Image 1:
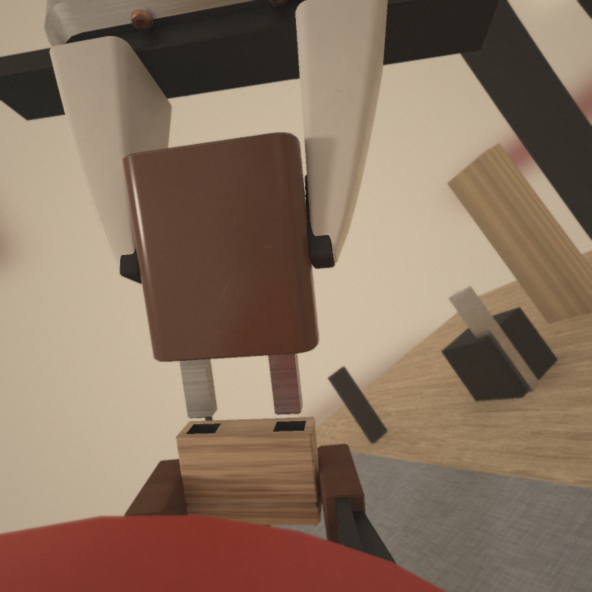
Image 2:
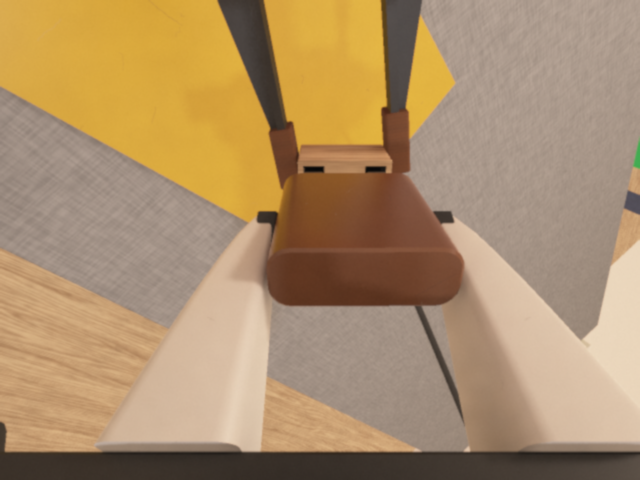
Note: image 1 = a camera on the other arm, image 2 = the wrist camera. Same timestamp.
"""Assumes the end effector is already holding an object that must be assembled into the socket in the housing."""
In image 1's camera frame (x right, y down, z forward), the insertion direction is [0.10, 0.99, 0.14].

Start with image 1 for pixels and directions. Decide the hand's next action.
It's lined up and straight, so slide it straight in.

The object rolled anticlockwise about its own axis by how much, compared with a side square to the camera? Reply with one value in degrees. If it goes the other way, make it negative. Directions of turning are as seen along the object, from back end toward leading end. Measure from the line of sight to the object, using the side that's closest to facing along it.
-18

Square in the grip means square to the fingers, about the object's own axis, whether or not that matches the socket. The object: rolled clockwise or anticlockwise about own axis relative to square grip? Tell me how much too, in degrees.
0°

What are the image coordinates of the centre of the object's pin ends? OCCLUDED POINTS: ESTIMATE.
(245, 413)

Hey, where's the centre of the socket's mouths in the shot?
(246, 427)

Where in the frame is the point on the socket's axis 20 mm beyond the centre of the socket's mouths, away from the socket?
(236, 349)

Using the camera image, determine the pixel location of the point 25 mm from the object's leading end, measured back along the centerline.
(232, 314)

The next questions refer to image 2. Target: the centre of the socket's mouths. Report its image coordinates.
(344, 173)

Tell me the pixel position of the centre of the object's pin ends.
(344, 177)

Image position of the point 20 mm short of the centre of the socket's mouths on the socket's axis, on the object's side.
(348, 193)

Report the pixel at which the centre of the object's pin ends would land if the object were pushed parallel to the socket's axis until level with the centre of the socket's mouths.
(344, 174)

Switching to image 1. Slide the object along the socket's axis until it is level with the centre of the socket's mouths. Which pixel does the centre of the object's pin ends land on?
(247, 426)

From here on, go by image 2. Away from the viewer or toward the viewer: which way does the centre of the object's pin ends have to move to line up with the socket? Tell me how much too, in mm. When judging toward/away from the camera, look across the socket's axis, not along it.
0.4 mm toward
